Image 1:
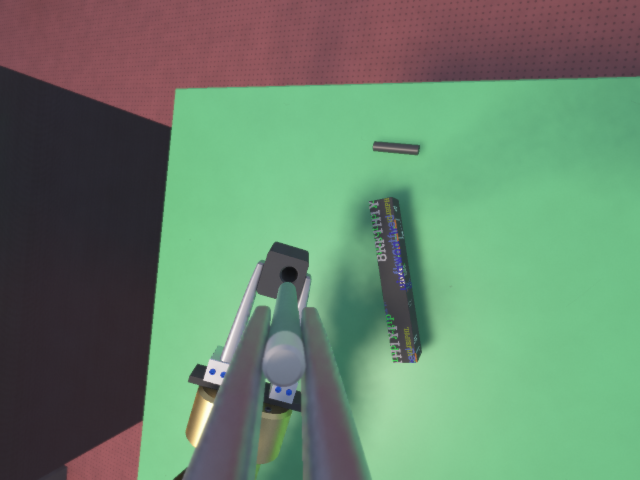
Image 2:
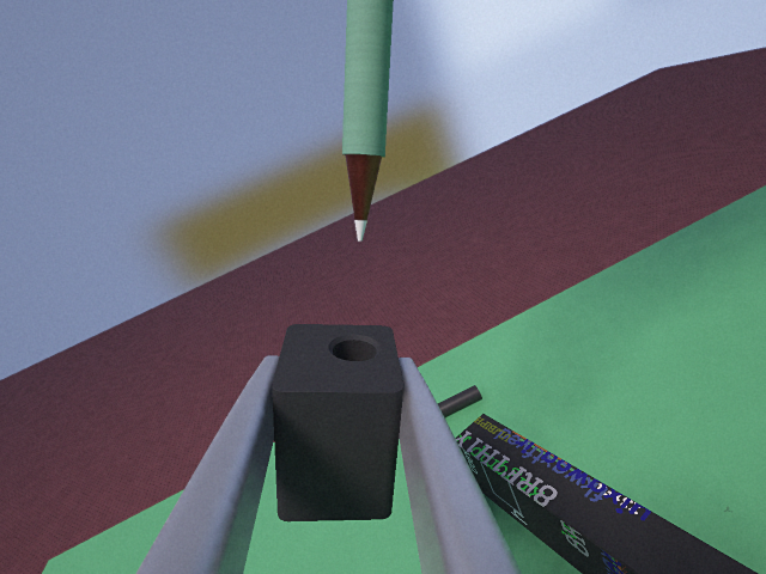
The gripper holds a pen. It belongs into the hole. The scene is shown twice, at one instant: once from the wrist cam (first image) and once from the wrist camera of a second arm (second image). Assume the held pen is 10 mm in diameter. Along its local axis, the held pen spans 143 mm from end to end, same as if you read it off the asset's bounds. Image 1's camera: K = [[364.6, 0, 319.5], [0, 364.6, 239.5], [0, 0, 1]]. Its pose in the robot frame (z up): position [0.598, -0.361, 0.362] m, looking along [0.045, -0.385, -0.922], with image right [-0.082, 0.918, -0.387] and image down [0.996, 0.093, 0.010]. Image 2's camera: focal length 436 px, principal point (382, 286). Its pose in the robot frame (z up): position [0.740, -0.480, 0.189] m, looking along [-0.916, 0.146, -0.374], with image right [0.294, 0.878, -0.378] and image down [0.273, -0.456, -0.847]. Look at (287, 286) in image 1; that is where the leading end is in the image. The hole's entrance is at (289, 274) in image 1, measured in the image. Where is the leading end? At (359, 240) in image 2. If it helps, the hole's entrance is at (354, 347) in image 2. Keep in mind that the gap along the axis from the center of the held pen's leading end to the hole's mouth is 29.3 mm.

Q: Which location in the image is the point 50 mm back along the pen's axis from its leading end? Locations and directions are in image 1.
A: (286, 299)
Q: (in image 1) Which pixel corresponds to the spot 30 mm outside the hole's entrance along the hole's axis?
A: (286, 287)
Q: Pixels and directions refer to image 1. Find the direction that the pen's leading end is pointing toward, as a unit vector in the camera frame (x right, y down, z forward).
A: [-0.08, 0.00, 1.00]
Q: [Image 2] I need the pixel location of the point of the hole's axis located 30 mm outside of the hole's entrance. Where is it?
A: (359, 238)
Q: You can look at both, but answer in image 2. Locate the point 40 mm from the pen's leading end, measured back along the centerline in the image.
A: (367, 61)
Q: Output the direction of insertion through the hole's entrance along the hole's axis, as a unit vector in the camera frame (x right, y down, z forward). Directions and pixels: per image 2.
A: [-0.06, 0.92, 0.38]
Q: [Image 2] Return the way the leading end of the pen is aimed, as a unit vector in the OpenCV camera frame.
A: [-0.05, 0.97, 0.22]
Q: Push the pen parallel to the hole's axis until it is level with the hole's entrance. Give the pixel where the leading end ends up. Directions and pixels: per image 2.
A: (355, 346)
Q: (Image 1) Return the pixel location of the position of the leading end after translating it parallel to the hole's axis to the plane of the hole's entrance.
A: (290, 274)
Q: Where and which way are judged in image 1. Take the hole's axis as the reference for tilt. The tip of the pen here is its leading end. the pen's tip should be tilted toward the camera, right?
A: yes
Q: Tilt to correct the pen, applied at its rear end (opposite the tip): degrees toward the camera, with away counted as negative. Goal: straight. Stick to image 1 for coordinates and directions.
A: -9.6°
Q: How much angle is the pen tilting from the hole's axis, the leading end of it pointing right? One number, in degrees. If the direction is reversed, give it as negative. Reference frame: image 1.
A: -1.2
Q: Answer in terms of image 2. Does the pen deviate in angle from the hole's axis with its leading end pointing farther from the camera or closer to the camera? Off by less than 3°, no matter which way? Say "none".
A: closer
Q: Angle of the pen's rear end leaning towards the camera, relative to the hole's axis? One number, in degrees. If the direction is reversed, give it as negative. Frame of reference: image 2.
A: -9.6
